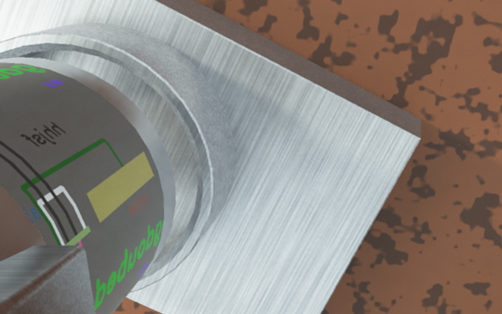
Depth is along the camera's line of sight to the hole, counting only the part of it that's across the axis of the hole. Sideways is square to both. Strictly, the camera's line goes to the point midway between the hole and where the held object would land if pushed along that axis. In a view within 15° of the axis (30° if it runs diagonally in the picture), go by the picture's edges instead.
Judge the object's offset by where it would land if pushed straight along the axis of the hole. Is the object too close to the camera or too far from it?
Too close

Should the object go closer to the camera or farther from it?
Farther

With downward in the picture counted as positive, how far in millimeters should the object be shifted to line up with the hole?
+0.9 mm

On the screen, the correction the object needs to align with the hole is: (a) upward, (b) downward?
(b) downward

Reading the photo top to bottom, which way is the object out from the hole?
Toward the top

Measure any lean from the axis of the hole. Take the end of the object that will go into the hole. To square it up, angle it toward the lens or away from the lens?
Toward the lens

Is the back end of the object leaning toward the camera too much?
Yes

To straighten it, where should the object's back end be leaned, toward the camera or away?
It should be leaned away from the camera.
